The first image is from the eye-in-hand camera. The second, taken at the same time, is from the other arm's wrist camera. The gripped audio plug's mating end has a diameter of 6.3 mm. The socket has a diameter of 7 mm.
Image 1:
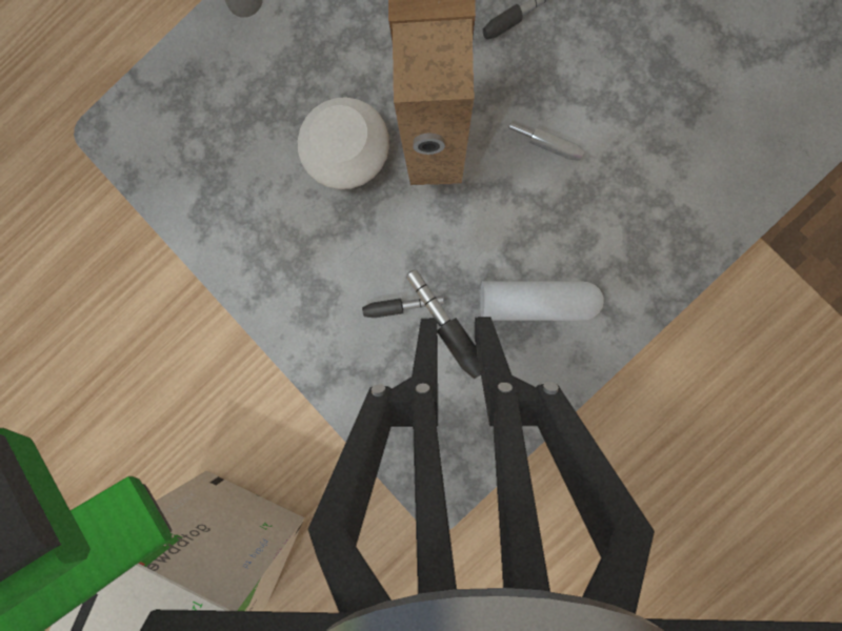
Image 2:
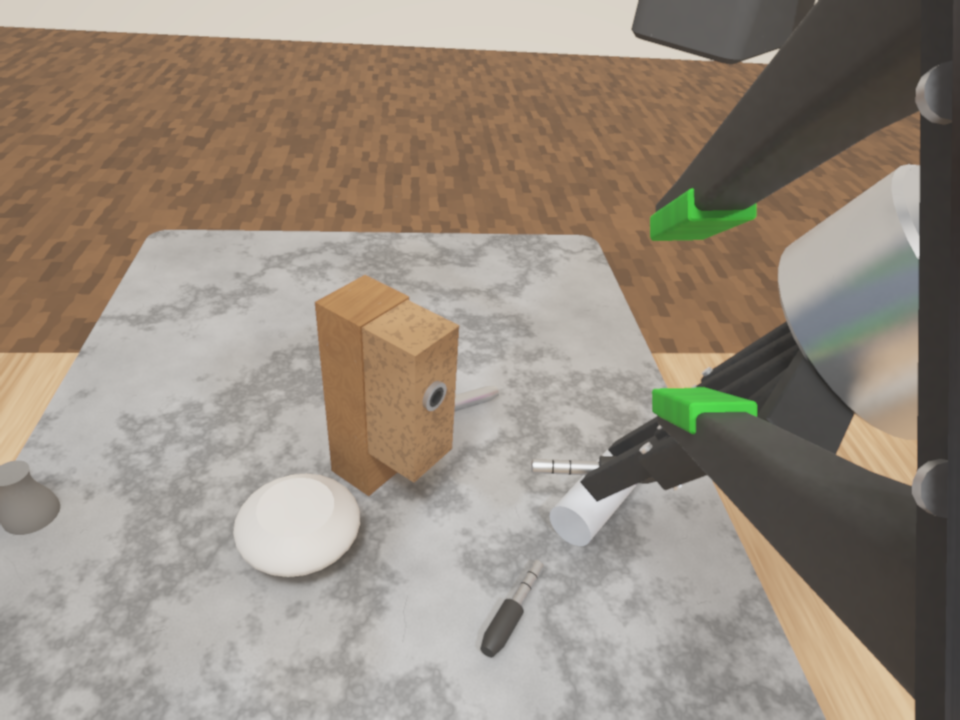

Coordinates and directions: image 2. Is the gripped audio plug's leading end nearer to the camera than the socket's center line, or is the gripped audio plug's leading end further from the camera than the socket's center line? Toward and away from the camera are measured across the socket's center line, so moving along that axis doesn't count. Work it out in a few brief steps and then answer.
Image 2: tip at [531, 465], socket at [436, 397]
Image 1: tip at [410, 272], socket at [428, 146]
Let g be the gap along the axis, d the offset away from image 2's camera, and s the offset downward in image 2
s ≈ 6.0 mm
In image 2 it looks 51.0 mm out along the axis: 0.89 g + 0.46 d = 51.0
In image 1 it looks -9.9 mm across the axis (right is positive): 0.67 d - 0.74 s = -9.9
Solving: g = 61.5 mm, d = -8.1 mm
Answer: nearer
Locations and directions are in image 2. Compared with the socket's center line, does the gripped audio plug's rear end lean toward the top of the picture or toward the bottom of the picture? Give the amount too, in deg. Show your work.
Tip at [531, 465]
20 mm back along its center line: [576, 467]
If it were straight, that would be at [570, 488]
The difference has a component of 21.3 px toward the top of the picture
At about 2.32 px/mm, that's 21.3 / 2.32 = 9.2 mm
Its rear end leans asin(9.2 / 20) = 27° that way, so its tip points toward the bottom of the picture
Answer: up, 27°
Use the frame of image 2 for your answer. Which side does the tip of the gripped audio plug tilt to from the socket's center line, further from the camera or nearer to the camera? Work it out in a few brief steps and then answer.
If it were straight, the gripped audio plug would be seen about 72° from end-on
It's seen about 91° from end-on
Its rear end leans 91 - 72 = 19° further from the camera, so its tip points nearer to the camera
Answer: nearer
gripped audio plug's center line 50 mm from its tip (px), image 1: [470, 360]
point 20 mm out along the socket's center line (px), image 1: [429, 187]
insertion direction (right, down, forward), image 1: [-0.02, -1.00, 0.05]
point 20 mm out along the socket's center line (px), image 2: [468, 415]
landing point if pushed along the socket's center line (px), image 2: [423, 403]
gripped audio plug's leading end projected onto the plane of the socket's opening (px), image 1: [408, 145]
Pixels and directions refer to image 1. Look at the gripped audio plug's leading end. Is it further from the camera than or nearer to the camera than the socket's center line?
nearer
